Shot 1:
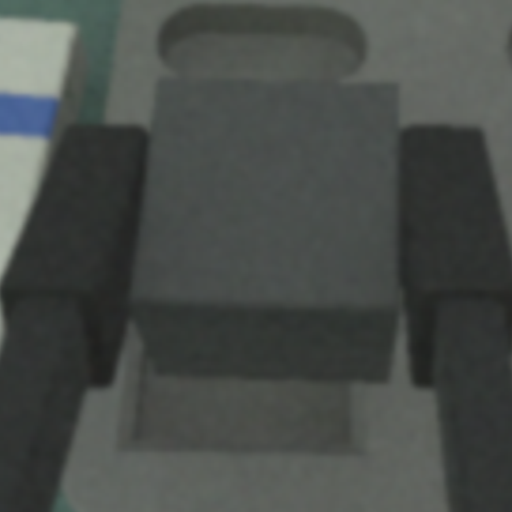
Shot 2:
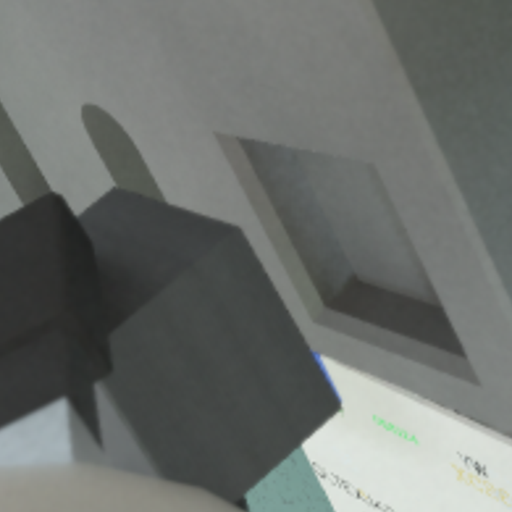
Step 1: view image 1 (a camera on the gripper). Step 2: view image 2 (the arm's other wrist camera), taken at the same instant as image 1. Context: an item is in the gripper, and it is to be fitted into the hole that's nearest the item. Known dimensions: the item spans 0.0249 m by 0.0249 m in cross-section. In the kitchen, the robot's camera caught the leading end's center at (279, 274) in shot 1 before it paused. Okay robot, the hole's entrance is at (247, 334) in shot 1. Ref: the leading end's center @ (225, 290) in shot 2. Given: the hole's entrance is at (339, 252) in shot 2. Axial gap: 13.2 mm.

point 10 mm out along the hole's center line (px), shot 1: (245, 302)
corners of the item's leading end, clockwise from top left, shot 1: (184, 179), (386, 184), (385, 381), (161, 374)
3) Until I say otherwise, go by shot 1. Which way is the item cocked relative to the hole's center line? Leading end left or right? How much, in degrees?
right, 2 degrees
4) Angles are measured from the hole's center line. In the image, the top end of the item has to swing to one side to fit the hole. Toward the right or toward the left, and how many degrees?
Toward the right, 2°
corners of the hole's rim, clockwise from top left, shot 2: (226, 144), (369, 174), (465, 371), (315, 315)
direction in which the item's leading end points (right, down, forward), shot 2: [0.77, -0.61, 0.17]
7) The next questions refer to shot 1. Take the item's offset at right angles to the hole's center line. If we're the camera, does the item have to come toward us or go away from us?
toward us
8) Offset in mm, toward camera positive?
-2 mm
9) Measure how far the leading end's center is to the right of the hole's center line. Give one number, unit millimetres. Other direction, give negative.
4
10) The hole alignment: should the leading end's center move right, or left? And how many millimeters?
left, 4 mm
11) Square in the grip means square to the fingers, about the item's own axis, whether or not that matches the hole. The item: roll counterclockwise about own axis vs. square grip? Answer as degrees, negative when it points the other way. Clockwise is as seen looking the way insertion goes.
-2
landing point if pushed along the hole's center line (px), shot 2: (313, 221)
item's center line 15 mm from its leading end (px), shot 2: (124, 375)
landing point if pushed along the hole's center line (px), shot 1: (279, 318)
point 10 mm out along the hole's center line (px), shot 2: (272, 304)
